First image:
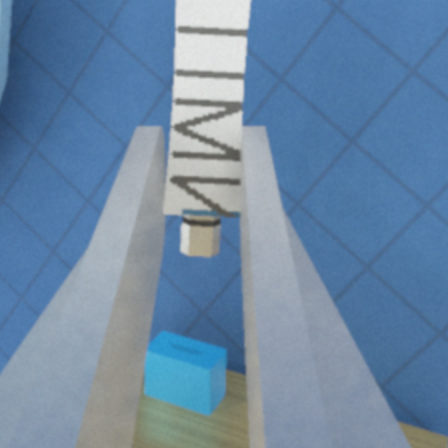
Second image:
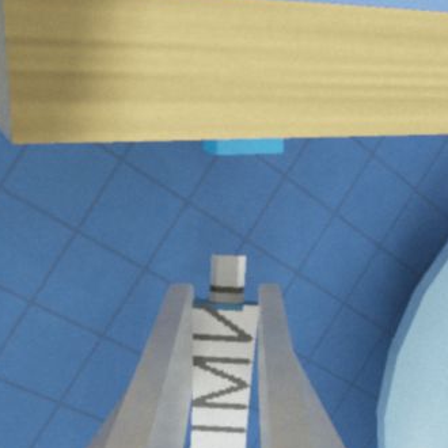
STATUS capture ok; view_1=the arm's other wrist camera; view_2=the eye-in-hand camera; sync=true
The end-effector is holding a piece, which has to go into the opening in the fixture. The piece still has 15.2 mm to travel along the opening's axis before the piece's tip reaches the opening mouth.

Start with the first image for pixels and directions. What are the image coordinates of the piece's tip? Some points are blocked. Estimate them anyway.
(199, 254)
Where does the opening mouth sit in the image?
(185, 349)
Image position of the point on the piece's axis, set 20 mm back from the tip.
(207, 117)
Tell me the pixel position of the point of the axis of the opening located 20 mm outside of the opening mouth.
(187, 216)
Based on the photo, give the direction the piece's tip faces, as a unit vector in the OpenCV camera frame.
[-0.06, 0.93, 0.37]
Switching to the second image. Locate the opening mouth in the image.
(242, 151)
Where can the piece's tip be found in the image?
(228, 255)
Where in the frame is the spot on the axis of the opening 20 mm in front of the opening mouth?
(239, 283)
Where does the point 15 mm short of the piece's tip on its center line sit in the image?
(223, 354)
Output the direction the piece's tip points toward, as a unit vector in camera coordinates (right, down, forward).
[0.06, -0.99, -0.13]
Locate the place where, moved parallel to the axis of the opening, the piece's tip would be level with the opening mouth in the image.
(230, 152)
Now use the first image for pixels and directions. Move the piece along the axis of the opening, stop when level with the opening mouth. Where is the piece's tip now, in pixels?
(197, 356)
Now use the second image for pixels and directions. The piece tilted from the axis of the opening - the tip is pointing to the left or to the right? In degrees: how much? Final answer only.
2° right
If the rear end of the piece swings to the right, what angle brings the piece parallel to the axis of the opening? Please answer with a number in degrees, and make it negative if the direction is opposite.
2
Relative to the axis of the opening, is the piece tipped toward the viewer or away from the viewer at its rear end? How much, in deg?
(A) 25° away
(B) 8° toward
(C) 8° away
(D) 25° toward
B
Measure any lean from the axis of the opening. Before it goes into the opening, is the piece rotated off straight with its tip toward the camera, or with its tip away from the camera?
It's rotated with its tip away from the camera.
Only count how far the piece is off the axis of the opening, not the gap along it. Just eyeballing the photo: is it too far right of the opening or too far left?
It's too far left.
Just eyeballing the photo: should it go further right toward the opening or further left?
It should go further right.
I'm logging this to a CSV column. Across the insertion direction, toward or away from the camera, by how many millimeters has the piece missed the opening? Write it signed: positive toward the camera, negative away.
1.5
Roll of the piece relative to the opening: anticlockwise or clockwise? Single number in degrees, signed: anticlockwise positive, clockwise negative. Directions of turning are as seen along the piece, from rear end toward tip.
25
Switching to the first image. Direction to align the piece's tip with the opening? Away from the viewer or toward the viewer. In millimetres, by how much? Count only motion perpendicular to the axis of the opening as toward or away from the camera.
1.5 mm away
